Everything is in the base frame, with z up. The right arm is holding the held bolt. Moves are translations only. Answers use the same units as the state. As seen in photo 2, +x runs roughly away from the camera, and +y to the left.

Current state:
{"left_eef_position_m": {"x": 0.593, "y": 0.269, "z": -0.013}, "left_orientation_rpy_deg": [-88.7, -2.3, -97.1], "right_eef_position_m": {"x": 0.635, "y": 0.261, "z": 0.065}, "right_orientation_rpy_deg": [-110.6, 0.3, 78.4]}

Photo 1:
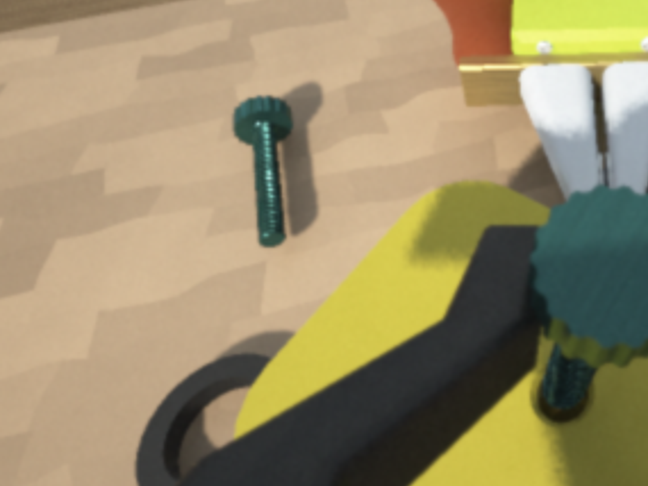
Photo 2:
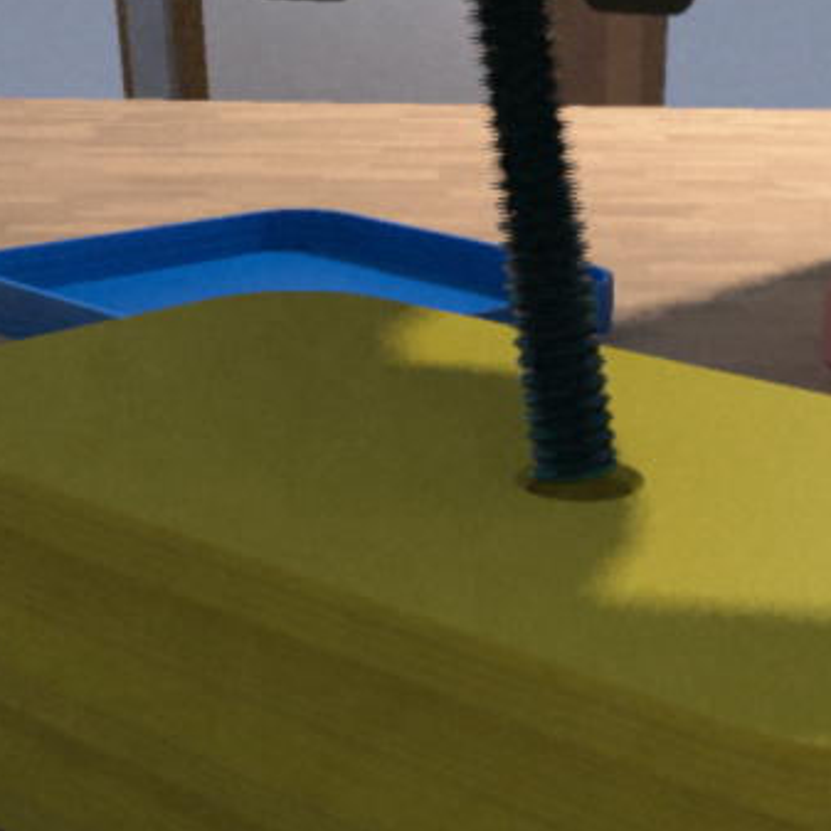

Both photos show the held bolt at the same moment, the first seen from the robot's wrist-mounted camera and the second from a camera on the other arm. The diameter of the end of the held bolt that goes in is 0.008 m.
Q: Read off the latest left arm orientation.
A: [-88.7, -2.3, -97.1]
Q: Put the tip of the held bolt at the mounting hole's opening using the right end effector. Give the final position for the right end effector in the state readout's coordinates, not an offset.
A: {"x": 0.636, "y": 0.261, "z": 0.064}
